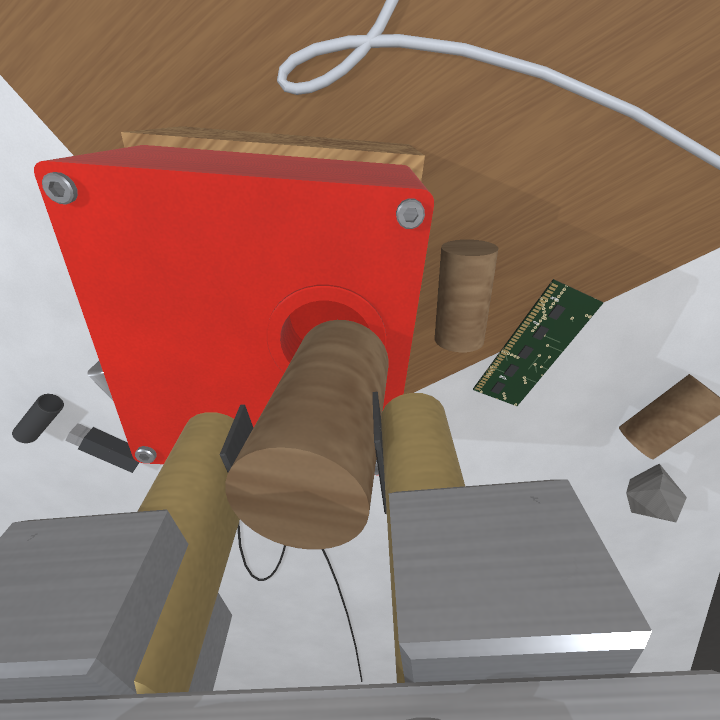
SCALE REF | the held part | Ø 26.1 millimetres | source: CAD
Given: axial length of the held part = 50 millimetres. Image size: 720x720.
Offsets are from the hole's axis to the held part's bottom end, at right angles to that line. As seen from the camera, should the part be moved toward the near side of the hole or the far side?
near
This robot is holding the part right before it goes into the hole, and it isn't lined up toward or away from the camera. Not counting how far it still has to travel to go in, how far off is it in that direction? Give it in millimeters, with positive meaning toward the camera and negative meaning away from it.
-3.8 mm
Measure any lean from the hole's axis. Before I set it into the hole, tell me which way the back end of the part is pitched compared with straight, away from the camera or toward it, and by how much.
Toward the camera by 2°
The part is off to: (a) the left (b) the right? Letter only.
b
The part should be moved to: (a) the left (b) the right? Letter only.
a
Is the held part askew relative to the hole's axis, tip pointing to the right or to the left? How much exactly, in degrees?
7° right
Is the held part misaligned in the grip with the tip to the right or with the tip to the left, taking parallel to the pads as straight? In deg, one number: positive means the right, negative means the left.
7
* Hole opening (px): (326, 343)
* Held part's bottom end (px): (343, 361)
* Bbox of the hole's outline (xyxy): [280, 300, 372, 380]
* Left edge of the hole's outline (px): (280, 337)
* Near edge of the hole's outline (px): (330, 300)
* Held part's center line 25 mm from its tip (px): (325, 415)
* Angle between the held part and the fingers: 8°
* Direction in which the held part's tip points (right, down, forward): [0.13, -0.50, 0.86]
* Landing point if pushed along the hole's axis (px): (343, 356)
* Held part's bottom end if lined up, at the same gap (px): (325, 347)
